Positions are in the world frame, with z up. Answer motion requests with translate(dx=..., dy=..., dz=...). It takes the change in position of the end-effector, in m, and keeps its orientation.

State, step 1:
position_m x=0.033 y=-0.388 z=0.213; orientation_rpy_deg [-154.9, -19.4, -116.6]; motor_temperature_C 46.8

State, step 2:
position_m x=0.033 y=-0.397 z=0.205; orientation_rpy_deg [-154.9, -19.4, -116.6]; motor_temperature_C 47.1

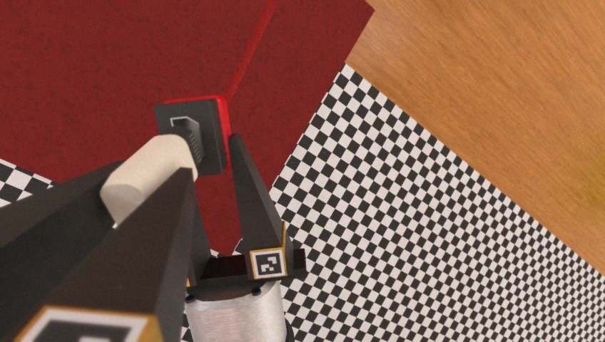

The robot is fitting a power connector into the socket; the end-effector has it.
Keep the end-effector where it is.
translate(dx=0.000, dy=0.000, dz=0.000)
